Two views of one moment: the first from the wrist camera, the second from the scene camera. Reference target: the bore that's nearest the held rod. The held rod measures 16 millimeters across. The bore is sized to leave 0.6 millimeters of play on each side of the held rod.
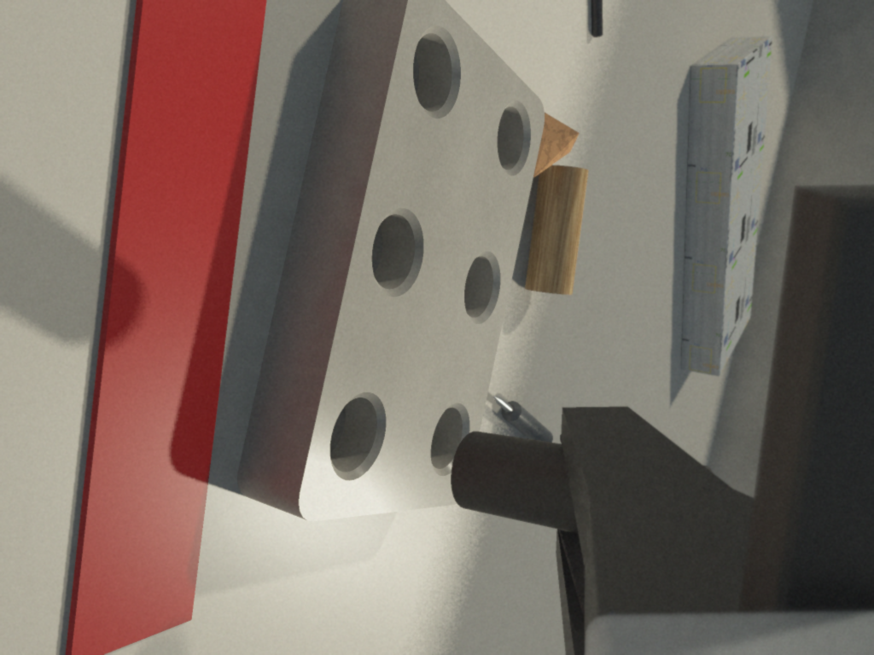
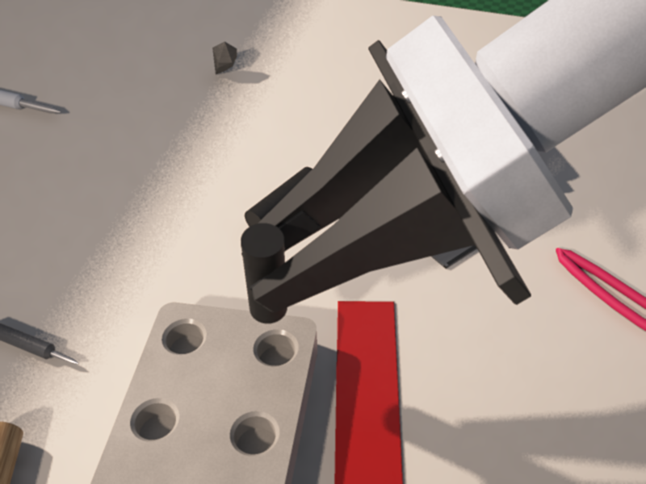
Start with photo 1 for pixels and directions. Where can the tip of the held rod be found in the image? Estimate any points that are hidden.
[471, 469]
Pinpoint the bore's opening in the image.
[359, 436]
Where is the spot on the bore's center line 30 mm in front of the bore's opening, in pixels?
[474, 470]
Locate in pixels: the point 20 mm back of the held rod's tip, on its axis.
[560, 486]
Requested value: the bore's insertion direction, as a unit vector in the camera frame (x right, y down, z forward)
[-0.84, -0.16, 0.52]
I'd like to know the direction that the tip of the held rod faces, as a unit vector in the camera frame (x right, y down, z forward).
[-0.83, -0.05, 0.55]
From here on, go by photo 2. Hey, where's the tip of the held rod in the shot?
[268, 307]
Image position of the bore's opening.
[275, 347]
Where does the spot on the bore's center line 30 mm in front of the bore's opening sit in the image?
[270, 306]
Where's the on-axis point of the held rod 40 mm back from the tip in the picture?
[263, 250]
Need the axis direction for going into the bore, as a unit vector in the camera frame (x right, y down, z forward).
[0.02, 0.68, 0.73]
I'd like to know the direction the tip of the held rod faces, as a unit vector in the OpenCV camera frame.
[-0.01, 0.60, 0.80]
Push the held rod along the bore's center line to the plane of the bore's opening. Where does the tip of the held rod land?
[273, 347]
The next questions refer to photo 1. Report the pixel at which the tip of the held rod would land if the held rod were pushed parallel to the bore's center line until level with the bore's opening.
[362, 437]
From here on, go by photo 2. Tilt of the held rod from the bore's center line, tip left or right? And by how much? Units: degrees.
left, 1°
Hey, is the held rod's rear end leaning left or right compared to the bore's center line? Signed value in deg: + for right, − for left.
1
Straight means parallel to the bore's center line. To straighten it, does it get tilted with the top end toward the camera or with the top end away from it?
Top away
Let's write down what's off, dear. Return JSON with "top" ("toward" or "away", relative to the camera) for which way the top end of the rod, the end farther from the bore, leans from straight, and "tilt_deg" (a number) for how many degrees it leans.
{"top": "toward", "tilt_deg": 6}
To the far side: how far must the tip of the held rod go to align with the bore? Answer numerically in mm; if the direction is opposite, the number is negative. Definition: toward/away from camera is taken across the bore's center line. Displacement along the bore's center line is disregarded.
-0.5
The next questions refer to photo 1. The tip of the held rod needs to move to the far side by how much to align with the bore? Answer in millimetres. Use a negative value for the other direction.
-1.2
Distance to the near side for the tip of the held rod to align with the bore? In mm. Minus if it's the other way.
1.2
